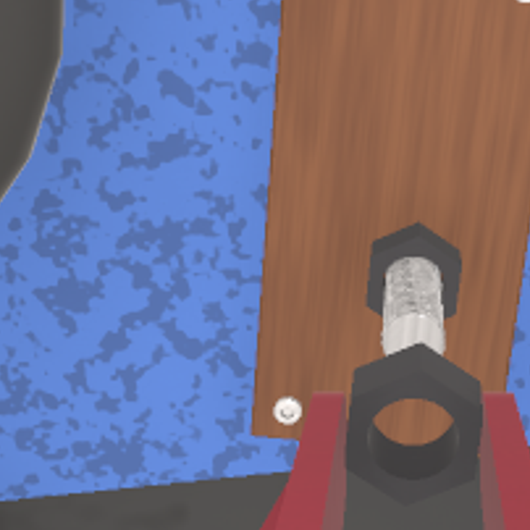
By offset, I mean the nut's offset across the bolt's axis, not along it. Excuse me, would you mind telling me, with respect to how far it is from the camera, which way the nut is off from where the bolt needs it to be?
Too near the camera
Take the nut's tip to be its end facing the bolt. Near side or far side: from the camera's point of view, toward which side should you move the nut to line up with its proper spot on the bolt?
Far side
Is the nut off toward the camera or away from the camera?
toward the camera
